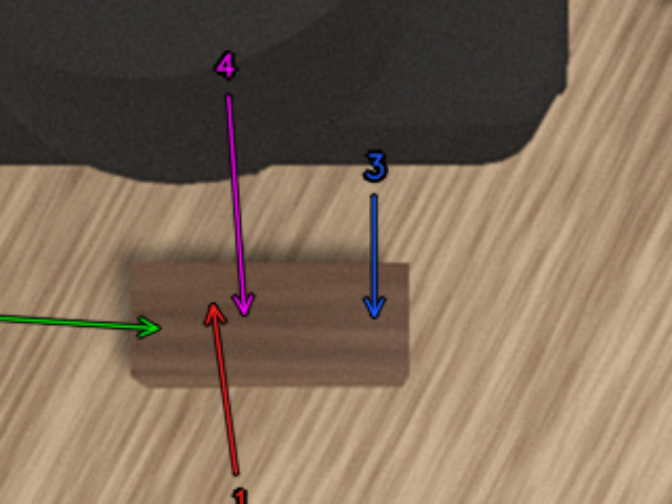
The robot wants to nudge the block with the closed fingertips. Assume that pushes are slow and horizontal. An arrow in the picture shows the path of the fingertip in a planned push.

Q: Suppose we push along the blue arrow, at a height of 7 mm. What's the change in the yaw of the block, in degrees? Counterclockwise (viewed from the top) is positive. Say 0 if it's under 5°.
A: -31
